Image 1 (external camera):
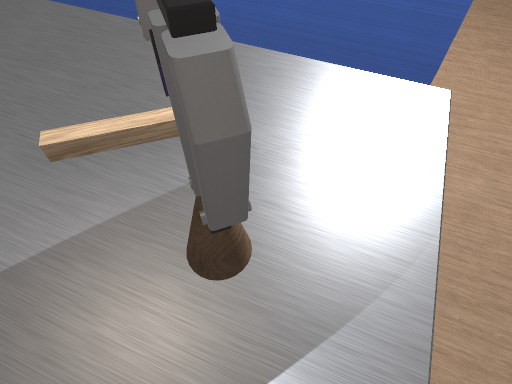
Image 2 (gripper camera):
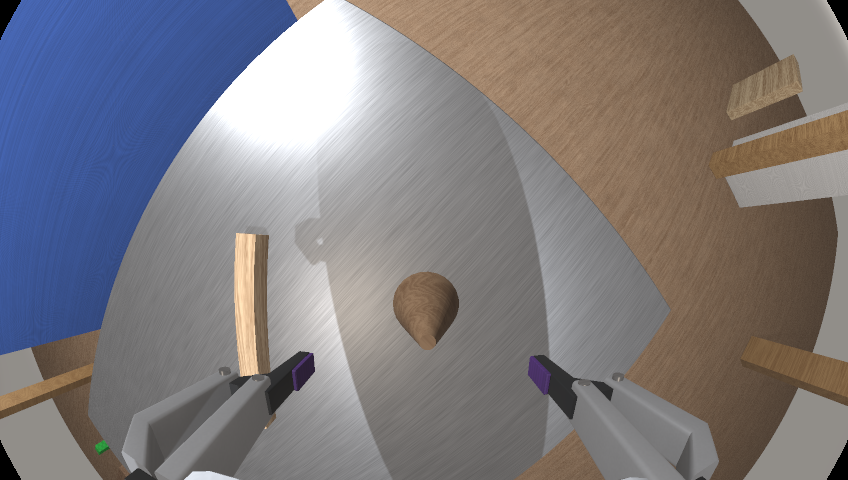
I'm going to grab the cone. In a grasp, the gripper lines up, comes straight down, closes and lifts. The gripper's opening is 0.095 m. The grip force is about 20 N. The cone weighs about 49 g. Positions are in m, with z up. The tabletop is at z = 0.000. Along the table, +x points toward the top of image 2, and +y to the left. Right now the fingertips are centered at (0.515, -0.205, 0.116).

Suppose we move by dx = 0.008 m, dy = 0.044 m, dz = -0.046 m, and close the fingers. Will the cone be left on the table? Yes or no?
Yes
